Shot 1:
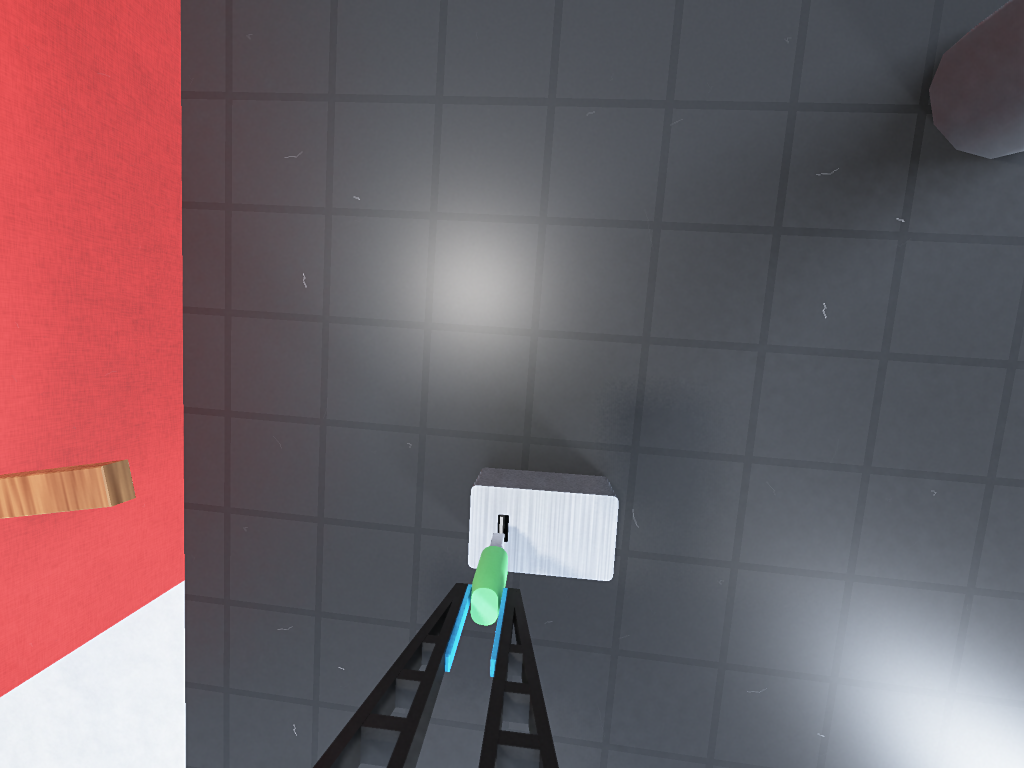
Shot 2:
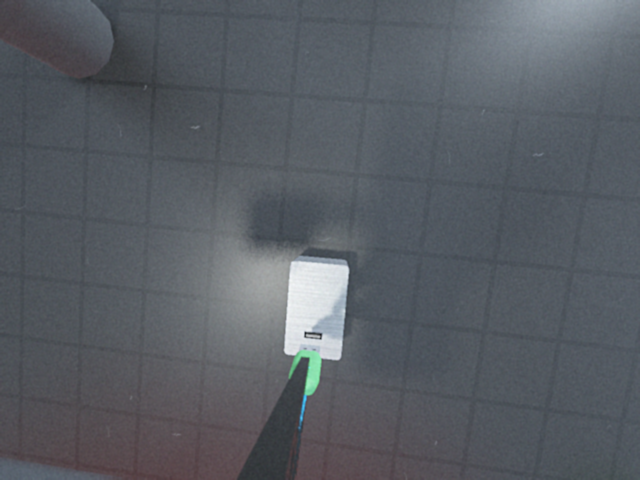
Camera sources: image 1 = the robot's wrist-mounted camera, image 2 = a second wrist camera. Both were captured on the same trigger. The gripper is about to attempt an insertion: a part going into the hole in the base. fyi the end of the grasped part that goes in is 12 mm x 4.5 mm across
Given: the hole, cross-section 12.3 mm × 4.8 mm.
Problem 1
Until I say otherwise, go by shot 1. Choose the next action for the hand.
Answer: It's lined up and straight, so guide it straight in.
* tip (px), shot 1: (498, 547)
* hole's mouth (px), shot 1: (502, 528)
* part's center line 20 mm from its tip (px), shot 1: (491, 577)
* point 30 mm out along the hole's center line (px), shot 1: (494, 566)
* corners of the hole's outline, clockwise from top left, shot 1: (498, 514), (509, 515), (507, 542), (496, 541)
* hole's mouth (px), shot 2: (313, 335)
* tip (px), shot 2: (310, 348)
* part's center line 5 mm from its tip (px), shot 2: (309, 352)
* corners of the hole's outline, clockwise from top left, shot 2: (304, 331), (322, 333), (321, 340), (303, 338)
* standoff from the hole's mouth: 16.7 mm
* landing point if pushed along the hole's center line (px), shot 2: (312, 335)
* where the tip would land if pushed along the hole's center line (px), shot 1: (502, 528)
